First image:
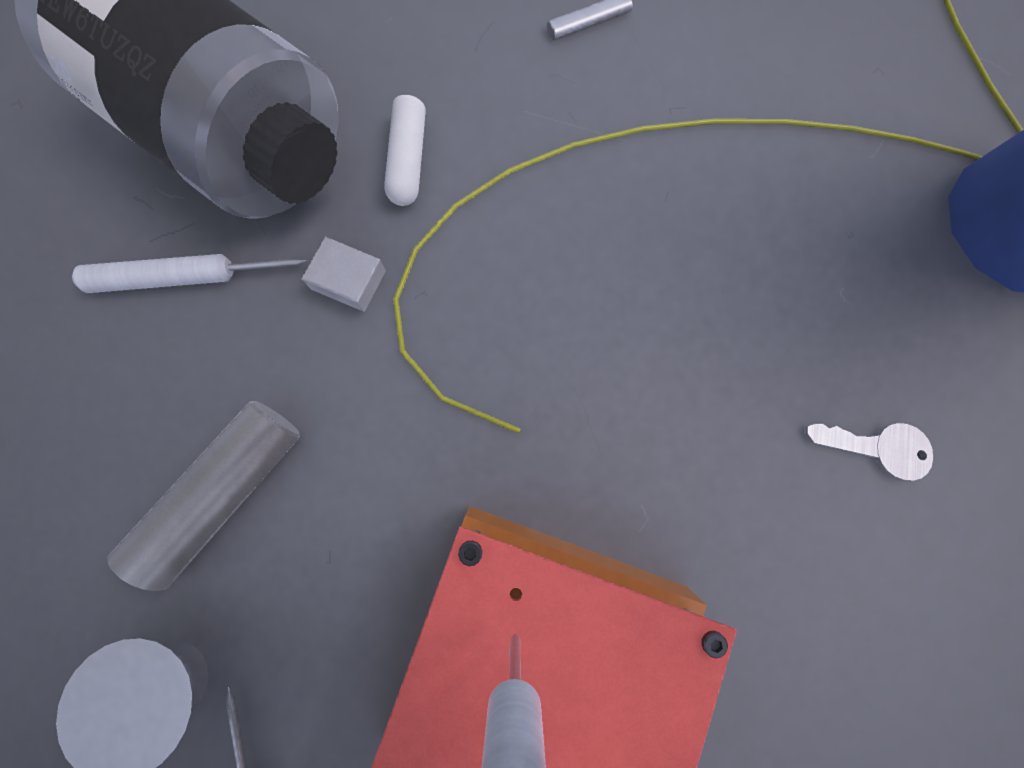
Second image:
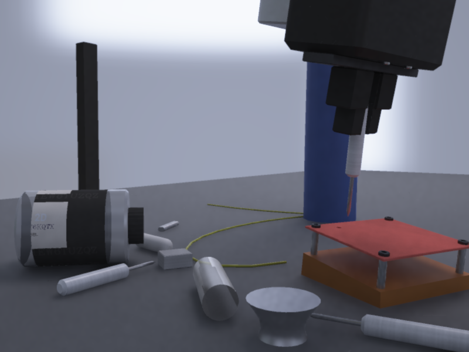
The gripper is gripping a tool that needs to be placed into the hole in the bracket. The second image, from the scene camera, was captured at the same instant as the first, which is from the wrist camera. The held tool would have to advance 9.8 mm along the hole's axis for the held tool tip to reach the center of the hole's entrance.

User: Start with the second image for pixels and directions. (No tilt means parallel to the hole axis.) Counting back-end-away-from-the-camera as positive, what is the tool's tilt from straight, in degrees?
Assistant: -3 degrees
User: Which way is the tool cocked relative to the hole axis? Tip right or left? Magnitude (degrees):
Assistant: 1° left
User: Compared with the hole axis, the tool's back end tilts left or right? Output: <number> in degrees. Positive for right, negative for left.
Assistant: 1
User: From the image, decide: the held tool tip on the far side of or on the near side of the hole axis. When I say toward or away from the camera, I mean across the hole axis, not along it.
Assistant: Near side
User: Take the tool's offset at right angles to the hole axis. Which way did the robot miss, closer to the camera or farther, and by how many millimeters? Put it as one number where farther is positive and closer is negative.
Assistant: -3 mm
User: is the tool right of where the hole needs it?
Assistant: yes
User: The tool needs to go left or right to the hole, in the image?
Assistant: Left
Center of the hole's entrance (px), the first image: (515, 594)
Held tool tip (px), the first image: (515, 633)
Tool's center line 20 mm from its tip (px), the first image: (514, 675)
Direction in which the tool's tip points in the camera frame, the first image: [0.01, 0.07, 1.00]
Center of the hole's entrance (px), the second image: (338, 227)
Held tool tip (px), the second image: (347, 216)
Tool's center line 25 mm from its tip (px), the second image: (351, 182)
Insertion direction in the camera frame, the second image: [-0.05, 0.99, 0.15]
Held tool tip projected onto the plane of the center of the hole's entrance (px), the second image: (346, 229)
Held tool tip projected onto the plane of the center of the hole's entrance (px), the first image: (514, 619)
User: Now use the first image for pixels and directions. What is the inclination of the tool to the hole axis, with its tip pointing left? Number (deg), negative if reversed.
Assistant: -2
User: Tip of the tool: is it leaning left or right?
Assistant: Right.
